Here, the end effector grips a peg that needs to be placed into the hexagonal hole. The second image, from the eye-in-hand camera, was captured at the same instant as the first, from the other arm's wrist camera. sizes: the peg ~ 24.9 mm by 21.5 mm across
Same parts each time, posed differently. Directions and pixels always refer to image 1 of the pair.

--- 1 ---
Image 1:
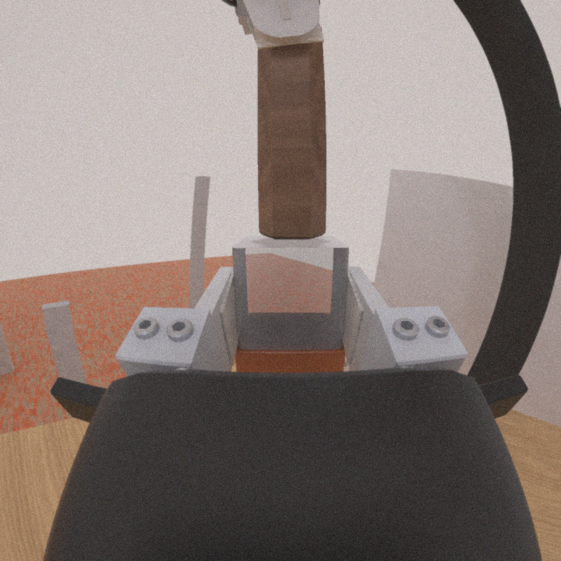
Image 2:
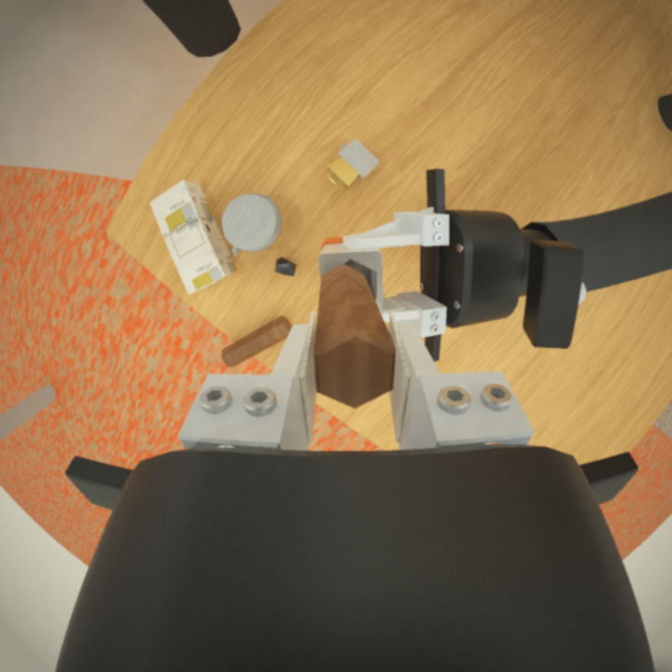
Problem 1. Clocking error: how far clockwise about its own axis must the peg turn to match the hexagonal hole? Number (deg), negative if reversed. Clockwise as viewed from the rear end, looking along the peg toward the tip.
-2.5
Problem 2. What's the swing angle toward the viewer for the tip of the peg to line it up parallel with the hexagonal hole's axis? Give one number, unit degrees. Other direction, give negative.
2.8
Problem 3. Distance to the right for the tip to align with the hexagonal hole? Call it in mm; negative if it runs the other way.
-0.8
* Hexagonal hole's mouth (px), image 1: (290, 240)
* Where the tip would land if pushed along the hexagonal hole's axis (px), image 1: (292, 239)

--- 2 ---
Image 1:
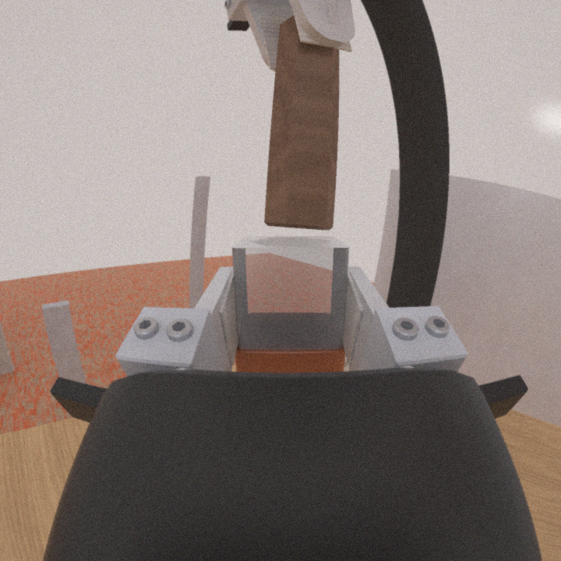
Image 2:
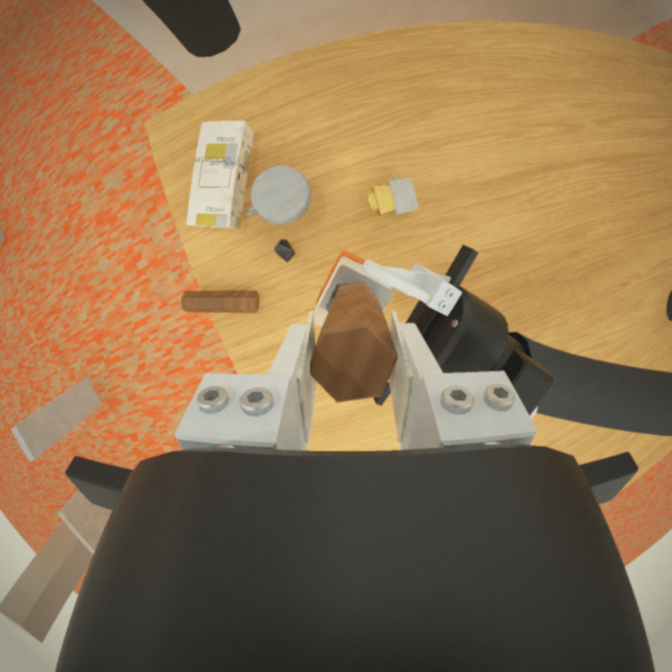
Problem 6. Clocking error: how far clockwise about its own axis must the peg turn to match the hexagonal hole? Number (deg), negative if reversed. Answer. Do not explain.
8.4
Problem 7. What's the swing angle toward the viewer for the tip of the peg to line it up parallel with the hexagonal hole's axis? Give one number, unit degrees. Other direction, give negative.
-3.7
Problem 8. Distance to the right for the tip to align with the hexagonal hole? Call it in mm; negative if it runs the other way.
-3.2
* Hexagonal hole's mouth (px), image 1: (290, 240)
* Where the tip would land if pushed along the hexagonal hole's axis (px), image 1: (299, 240)

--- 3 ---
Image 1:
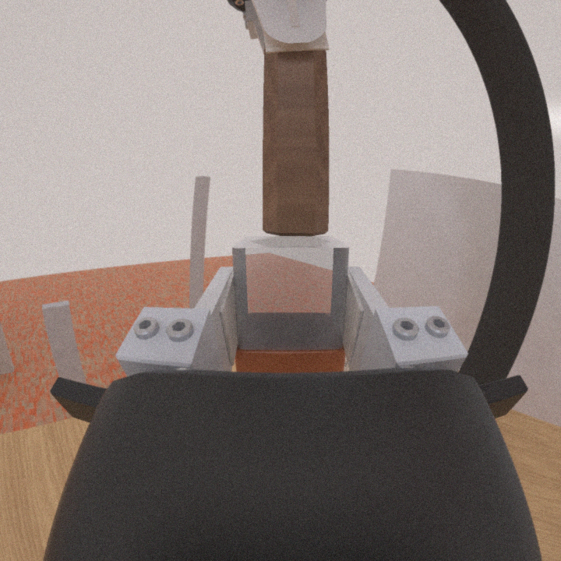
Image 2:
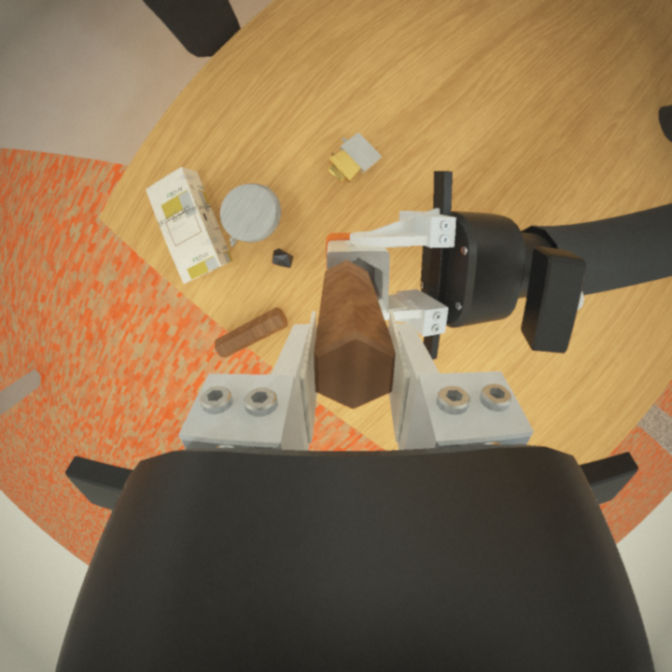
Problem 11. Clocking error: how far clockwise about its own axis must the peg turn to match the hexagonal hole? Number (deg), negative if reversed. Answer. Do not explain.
-1.6
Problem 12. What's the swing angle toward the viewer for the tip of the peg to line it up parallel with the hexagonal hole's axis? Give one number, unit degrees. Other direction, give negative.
-0.2
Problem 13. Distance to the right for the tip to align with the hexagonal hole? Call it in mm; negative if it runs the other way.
-2.0
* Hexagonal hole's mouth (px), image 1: (290, 240)
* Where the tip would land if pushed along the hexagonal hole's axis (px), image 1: (295, 238)

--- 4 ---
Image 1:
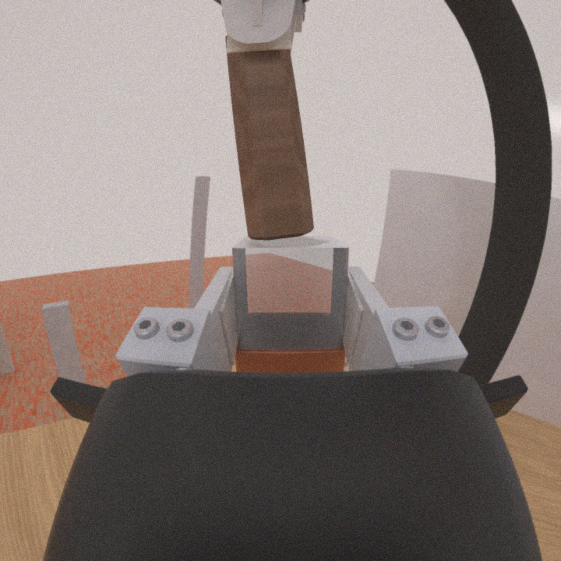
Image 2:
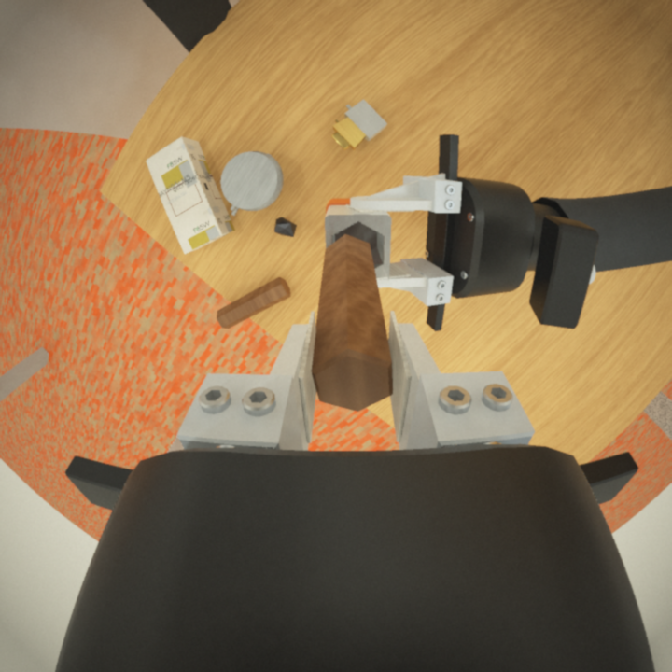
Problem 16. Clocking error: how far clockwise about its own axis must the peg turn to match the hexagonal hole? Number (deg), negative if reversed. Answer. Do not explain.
7.2
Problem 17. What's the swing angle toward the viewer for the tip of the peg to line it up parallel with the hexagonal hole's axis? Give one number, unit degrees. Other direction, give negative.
0.3
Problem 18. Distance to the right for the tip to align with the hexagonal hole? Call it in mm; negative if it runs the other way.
3.0
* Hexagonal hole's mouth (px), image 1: (290, 240)
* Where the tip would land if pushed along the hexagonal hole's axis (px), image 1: (281, 239)

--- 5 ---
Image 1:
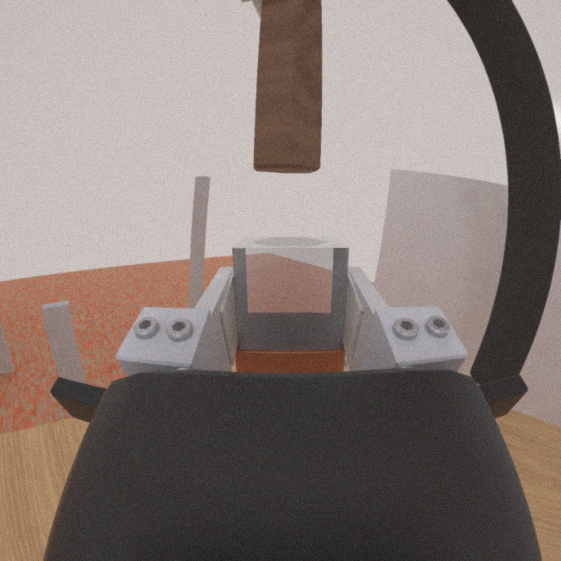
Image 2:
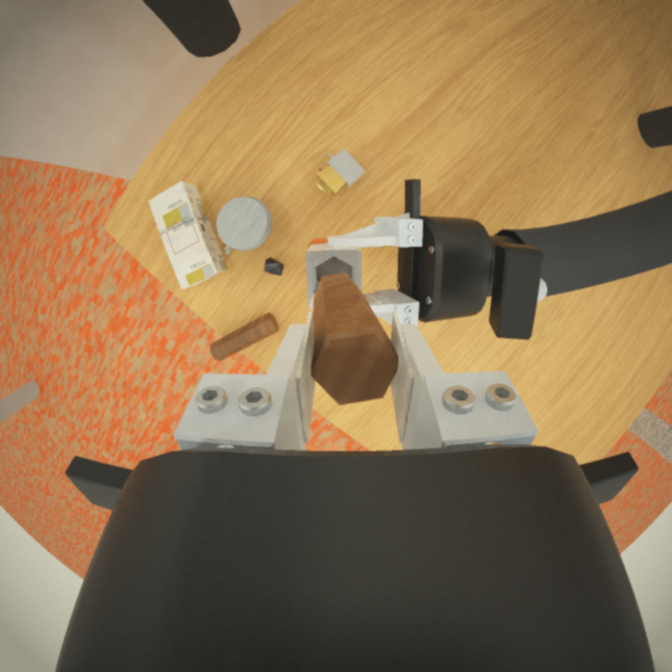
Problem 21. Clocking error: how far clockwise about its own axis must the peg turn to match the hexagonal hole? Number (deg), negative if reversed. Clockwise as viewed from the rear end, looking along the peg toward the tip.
-22.7
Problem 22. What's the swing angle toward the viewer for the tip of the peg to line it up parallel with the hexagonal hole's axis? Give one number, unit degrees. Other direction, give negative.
2.8
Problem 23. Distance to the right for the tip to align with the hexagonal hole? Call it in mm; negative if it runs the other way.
1.6
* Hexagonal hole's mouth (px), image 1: (290, 240)
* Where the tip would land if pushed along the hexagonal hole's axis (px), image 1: (285, 241)
